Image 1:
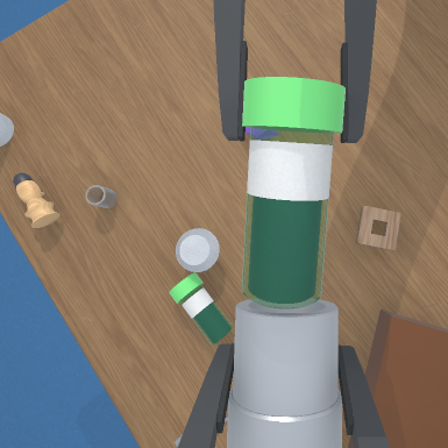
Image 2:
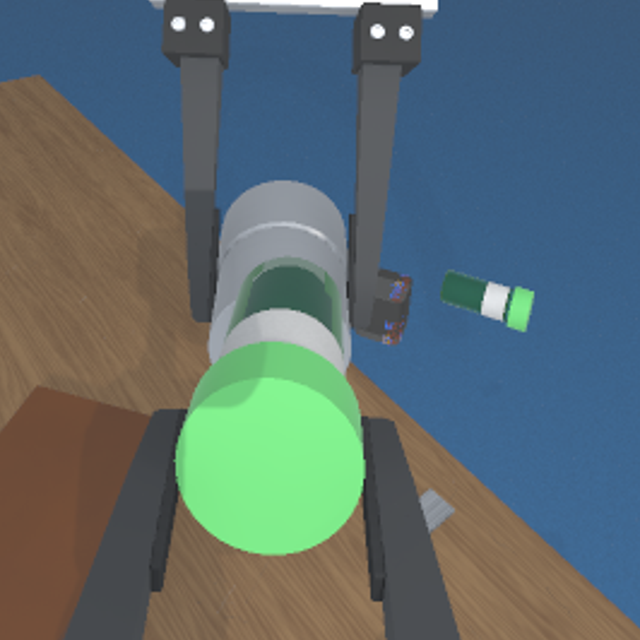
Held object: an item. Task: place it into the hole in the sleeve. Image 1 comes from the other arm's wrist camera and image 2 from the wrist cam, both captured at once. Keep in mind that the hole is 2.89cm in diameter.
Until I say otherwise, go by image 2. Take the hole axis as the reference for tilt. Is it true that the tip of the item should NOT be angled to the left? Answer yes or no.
no
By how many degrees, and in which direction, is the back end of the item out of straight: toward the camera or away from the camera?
13.0°, toward the camera
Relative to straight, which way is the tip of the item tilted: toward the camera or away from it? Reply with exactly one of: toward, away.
away
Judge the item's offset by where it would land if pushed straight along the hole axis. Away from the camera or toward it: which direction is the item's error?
Toward the camera.
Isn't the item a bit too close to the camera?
Yes
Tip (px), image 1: (281, 293)
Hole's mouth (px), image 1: (287, 305)
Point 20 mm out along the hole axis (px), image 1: (287, 250)
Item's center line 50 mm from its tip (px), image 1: (291, 139)
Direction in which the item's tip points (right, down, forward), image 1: [-0.07, 0.99, 0.10]
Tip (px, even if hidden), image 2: (289, 305)
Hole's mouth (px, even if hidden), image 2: (279, 350)
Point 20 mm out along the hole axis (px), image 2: (277, 404)
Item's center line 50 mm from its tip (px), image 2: (275, 414)
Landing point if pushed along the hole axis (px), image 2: (289, 288)
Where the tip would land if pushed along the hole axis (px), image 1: (281, 316)
